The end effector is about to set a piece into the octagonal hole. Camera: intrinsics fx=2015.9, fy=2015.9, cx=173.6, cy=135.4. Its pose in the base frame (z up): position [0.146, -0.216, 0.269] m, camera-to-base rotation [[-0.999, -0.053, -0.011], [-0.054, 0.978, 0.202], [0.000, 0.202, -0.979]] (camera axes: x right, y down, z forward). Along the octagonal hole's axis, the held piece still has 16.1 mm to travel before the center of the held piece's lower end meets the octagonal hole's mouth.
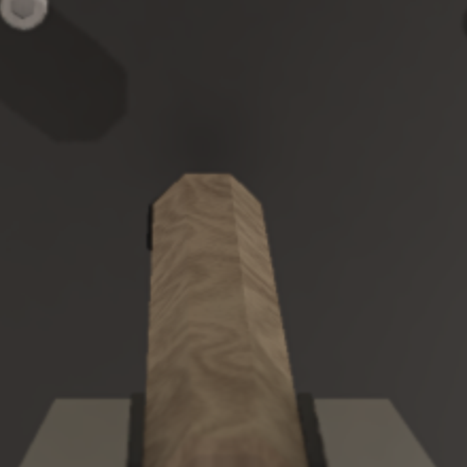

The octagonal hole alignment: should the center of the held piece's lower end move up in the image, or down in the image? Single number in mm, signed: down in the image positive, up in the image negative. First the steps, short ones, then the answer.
Tip at [207, 223], octagonal hole at [199, 229]
Gap along the axis ≈ 16.1 mm
Pushed straight in, it lands at [204, 189]
Its miss has a component of 39.7 px up in the image
Scale that way ≈ 8.27 px/mm
Offset = 39.7 / 8.27 = 4.8 mm
So: +4.8
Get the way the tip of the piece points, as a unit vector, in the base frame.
[0.00, 0.00, -1.00]
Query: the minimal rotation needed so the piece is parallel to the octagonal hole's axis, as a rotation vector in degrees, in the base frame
[0, 0, 0]
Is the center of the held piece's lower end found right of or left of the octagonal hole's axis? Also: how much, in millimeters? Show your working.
Tip at [207, 223], octagonal hole at [199, 229]
Gap along the axis ≈ 16.1 mm
Pushed straight in, it lands at [204, 189]
Its miss has a component of 5.6 px right
Scale that way ≈ 8.51 px/mm
Offset = 5.6 / 8.51 = 0.7 mm
So: 0.7 mm right
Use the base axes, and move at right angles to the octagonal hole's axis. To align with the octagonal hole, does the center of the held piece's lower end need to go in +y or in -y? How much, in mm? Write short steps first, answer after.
Move right ≈ -0.7 mm, along [-1.00, -0.05, 0.00]
Move down in the image ≈ 4.8 mm, along [-0.05, 1.00, 0.00]
y: -0.7 × -0.05 + 4.8 × 1.0 = 4.8 mm
So: 4.8 mm +y
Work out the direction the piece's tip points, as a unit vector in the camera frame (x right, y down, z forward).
[0.00, -0.20, 0.98]
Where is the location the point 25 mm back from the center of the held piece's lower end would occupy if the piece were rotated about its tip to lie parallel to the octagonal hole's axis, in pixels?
[211, 286]
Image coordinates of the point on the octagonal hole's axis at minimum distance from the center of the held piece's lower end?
[201, 265]
